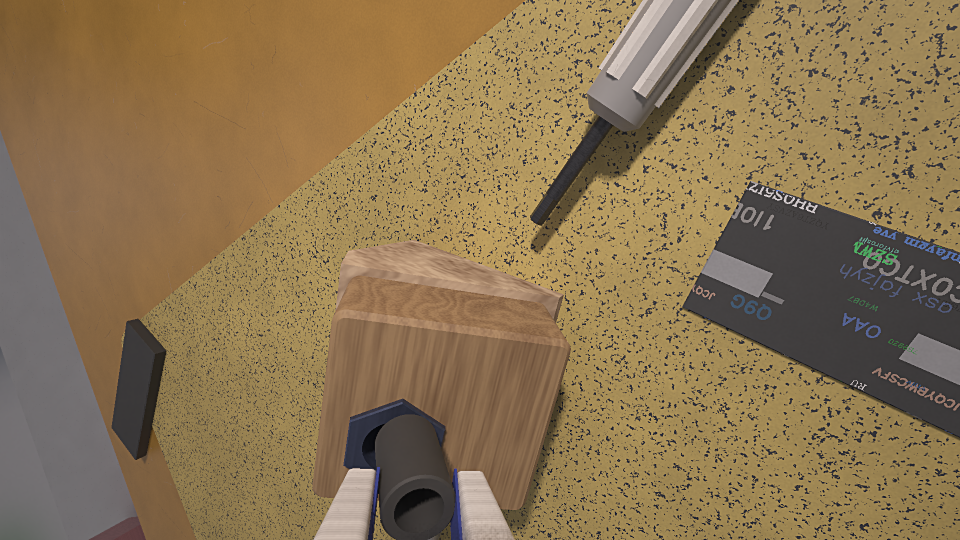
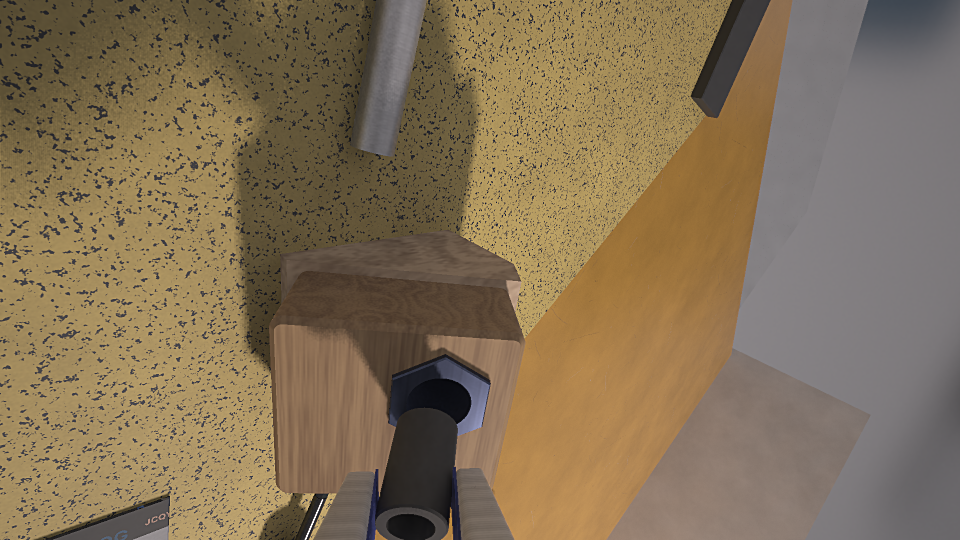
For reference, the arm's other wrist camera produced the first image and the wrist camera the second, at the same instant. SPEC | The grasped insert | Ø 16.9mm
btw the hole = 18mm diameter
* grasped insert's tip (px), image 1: [406, 442]
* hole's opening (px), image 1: [394, 448]
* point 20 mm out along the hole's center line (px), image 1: [389, 505]
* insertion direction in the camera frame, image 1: [-0.12, -0.32, 0.94]
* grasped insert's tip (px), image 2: [427, 429]
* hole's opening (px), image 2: [439, 404]
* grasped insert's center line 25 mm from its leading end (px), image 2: [412, 520]
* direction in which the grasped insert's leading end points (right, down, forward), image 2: [0.04, -0.52, 0.85]
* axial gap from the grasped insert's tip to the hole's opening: 4 mm
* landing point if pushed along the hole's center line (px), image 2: [427, 419]
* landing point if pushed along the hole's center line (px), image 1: [406, 433]
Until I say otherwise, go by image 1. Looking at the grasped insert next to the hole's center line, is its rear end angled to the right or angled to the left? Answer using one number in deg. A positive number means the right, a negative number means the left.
8
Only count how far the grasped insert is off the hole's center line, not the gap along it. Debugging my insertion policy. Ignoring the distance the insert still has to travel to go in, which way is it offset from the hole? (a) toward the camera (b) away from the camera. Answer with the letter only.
a
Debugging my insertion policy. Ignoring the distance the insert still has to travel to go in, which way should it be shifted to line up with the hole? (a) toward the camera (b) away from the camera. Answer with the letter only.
b
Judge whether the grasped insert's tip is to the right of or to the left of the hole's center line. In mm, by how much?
right, 3 mm
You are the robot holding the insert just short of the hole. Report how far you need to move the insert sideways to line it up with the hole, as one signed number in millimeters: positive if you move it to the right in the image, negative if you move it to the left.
-3 mm
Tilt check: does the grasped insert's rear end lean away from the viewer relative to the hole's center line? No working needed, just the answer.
no
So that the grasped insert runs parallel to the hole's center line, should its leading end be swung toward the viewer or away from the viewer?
toward
